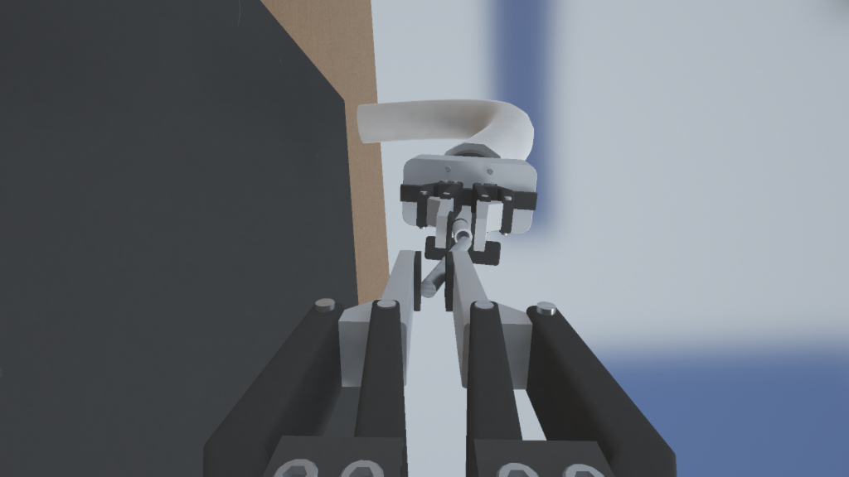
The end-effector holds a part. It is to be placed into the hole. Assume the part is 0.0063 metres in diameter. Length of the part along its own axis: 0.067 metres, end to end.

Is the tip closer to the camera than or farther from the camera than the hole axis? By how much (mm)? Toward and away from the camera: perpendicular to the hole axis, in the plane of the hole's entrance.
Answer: closer, 0.5 mm
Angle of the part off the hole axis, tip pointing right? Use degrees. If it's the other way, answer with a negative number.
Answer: 15
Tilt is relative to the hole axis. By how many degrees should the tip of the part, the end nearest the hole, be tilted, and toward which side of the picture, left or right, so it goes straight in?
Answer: 15° to the left
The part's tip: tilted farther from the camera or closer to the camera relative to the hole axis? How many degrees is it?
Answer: farther, 6°
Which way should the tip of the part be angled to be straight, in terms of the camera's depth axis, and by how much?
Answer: Toward the camera, 6°
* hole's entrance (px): (463, 237)
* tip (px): (465, 242)
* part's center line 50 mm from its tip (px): (439, 274)
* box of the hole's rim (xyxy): [456, 230, 469, 243]
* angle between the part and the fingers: 16°
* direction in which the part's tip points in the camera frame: [0.29, -0.24, 0.93]
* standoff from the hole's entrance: 11.5 mm
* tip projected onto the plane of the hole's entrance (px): (463, 236)
